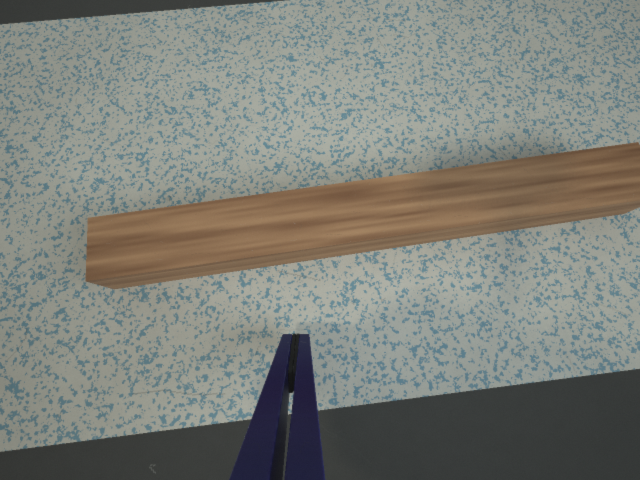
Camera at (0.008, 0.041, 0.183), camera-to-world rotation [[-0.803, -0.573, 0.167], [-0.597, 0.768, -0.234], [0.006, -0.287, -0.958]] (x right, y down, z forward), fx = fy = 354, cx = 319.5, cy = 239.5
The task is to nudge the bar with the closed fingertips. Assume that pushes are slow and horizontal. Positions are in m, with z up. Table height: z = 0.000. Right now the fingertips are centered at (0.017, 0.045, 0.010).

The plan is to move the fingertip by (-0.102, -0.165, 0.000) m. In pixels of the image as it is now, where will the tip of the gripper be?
(637, 202)

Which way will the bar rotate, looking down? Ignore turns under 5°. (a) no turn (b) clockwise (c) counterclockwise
a

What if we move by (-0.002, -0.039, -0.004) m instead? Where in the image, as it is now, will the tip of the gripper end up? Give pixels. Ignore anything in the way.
(347, 279)
